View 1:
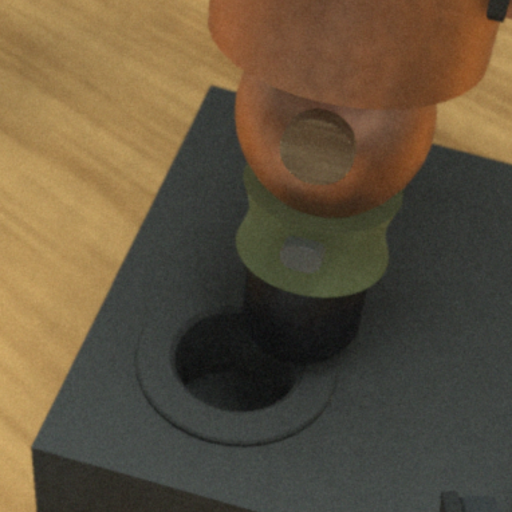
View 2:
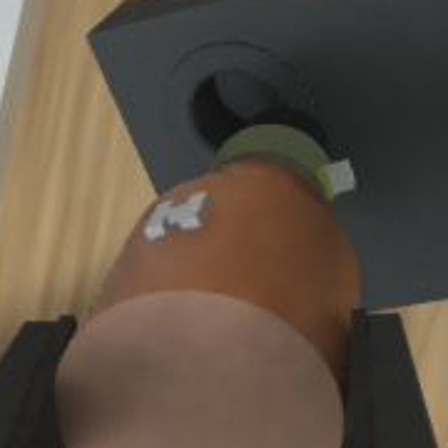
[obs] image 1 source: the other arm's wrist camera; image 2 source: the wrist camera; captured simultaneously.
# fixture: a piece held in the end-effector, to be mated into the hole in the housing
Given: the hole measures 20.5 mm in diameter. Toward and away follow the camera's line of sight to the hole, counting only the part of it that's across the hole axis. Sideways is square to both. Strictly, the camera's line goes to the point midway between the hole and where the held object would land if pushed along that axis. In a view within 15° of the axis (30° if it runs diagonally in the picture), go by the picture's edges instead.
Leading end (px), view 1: [298, 328]
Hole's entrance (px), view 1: [238, 357]
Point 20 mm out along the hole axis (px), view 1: [250, 274]
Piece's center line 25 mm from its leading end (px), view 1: [319, 207]
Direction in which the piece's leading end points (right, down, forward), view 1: [-0.13, 0.75, 0.65]
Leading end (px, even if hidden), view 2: [285, 145]
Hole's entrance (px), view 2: [237, 117]
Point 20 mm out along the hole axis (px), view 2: [208, 162]
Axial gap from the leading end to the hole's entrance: 1.3 mm
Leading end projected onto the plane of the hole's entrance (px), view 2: [286, 142]
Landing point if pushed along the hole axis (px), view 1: [297, 333]

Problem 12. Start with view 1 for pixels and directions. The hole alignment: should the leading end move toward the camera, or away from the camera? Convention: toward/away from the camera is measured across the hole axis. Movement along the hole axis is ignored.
Toward

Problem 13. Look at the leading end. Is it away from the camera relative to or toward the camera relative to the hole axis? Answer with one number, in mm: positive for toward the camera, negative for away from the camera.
-7.2

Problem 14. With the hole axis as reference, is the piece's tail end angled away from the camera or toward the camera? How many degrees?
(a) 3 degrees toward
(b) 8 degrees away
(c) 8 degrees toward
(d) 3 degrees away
b

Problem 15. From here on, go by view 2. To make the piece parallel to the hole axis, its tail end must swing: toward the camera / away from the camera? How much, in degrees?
7 degrees away
